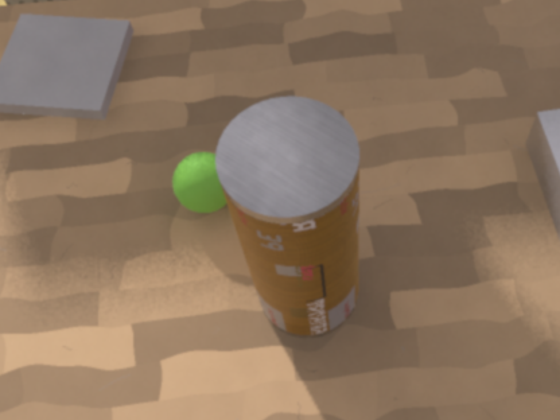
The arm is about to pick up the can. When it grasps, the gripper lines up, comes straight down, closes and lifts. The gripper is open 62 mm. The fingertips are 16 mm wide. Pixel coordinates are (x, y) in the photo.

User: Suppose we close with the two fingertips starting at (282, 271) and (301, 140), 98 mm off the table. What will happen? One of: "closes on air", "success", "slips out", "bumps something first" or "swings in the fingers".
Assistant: success
